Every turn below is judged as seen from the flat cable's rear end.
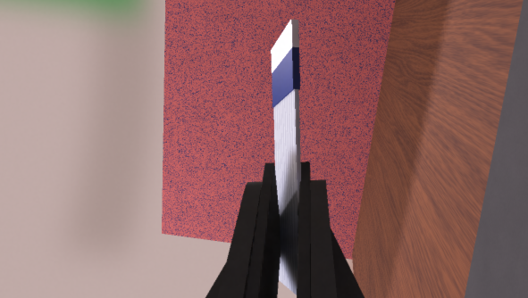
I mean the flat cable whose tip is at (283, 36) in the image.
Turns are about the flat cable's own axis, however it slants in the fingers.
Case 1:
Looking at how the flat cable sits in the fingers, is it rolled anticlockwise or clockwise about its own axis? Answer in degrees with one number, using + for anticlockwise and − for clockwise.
-18
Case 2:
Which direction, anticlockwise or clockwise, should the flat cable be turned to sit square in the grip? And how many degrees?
Anticlockwise, 18°
